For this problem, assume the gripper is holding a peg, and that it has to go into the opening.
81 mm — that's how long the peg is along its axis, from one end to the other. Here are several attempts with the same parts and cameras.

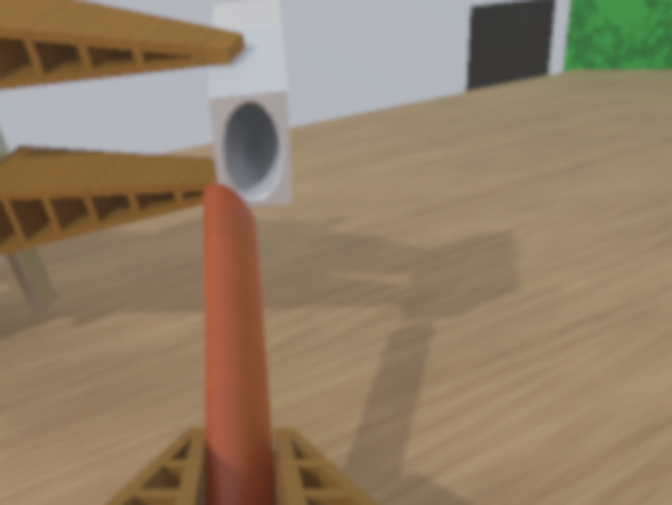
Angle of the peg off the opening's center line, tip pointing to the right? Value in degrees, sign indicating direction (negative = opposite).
-2
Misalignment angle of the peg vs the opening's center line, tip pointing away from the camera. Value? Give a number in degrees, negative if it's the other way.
-5

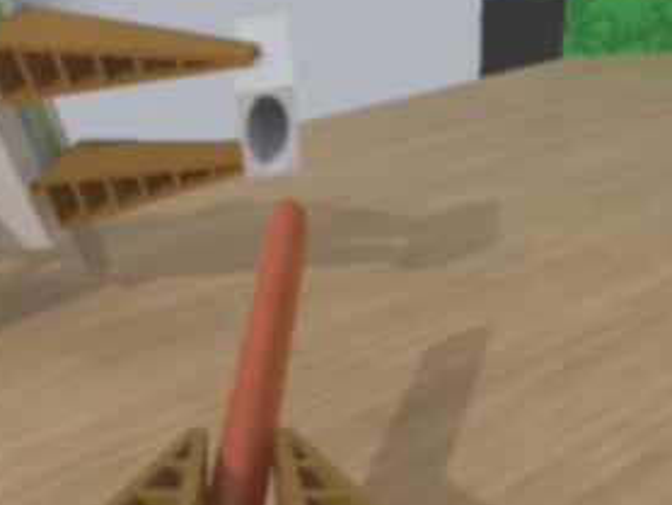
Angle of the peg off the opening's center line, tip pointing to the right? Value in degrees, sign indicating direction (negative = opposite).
9
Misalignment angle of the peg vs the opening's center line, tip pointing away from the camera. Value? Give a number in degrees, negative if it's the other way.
0
